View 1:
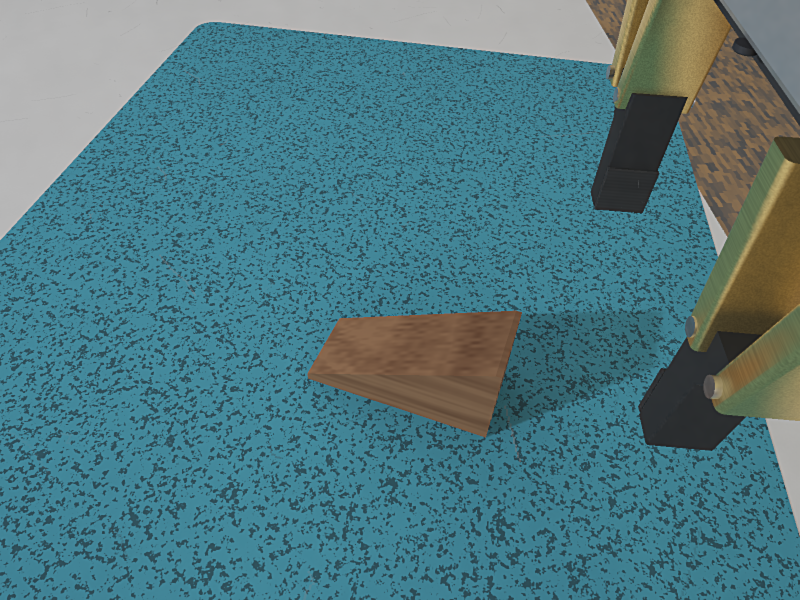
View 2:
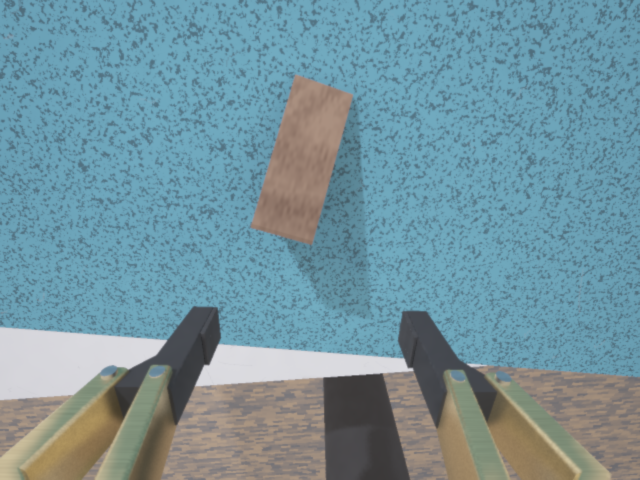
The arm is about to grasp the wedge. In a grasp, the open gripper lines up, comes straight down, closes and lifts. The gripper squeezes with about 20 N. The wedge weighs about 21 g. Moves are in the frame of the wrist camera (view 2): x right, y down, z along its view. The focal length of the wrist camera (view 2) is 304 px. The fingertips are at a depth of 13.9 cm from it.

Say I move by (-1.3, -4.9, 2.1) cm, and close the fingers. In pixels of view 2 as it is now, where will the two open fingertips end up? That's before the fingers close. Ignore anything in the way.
(208, 218) and (365, 222)

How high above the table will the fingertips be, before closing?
0.8 cm

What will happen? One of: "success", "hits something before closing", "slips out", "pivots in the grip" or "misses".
success

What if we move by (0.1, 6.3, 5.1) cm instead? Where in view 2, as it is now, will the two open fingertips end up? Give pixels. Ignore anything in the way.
(248, 401) and (379, 403)

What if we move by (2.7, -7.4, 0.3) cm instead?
(280, 160) and (455, 165)

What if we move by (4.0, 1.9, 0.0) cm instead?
(308, 363) and (487, 366)

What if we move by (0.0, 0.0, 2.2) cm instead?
(233, 311) and (388, 314)

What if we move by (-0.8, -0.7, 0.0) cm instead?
(202, 306) and (382, 310)

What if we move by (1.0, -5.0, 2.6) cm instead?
(254, 216) and (405, 220)

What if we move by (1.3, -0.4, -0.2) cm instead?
(246, 315) and (428, 319)

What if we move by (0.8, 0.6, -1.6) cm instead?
(226, 347) and (429, 351)
